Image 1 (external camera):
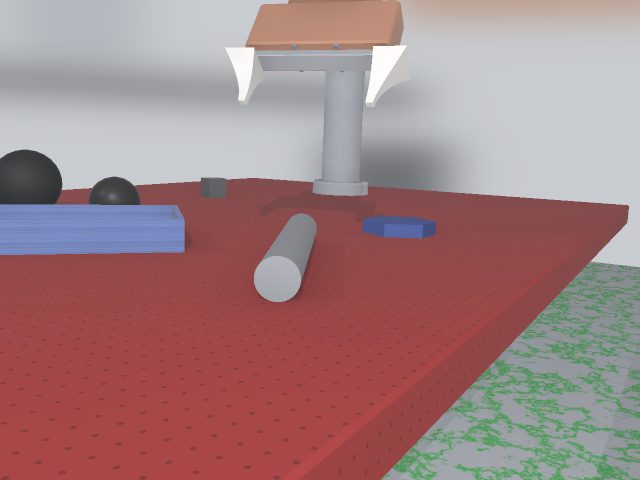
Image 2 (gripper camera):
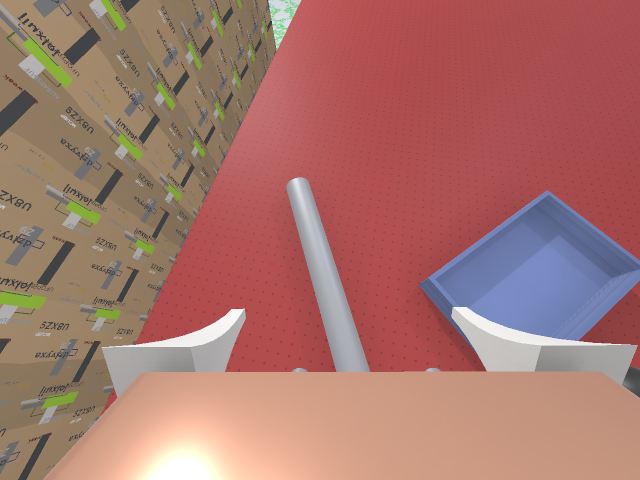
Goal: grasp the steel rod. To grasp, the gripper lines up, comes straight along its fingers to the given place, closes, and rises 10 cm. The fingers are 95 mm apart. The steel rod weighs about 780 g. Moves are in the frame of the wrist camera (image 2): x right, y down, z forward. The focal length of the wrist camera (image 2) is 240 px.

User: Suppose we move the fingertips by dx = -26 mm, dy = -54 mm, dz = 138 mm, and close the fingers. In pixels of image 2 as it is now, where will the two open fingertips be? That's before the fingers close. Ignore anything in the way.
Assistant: (261, 220) and (352, 219)

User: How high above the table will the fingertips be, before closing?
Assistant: 10 mm

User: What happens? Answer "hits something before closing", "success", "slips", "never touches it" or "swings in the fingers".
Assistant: swings in the fingers

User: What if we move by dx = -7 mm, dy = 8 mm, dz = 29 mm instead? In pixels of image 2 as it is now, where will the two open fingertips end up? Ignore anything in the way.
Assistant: (249, 312) and (413, 311)

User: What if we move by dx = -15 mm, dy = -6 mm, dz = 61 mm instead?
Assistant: (251, 279) and (383, 277)

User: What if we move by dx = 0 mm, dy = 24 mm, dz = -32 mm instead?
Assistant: (214, 416) and (507, 417)

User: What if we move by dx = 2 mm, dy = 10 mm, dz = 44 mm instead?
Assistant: (269, 307) and (416, 306)

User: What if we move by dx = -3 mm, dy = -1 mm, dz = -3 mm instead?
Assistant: (235, 313) and (448, 312)

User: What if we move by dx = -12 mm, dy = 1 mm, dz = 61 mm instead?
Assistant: (254, 288) and (387, 287)

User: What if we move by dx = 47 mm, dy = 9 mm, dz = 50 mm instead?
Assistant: (337, 304) and (481, 302)
